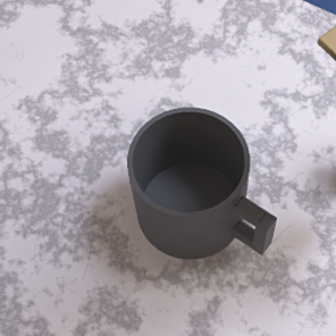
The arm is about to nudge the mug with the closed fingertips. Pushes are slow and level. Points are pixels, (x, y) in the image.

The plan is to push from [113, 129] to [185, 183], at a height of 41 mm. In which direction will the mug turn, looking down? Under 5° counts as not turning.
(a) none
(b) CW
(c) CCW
a
